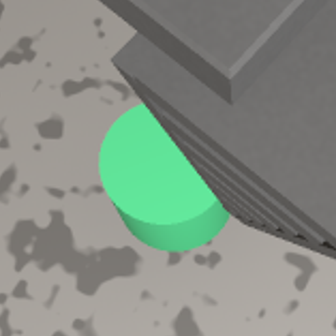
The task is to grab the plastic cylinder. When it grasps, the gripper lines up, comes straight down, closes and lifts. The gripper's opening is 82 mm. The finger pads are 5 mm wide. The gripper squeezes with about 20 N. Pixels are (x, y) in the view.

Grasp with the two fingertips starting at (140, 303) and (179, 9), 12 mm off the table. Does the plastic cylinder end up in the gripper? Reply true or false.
true
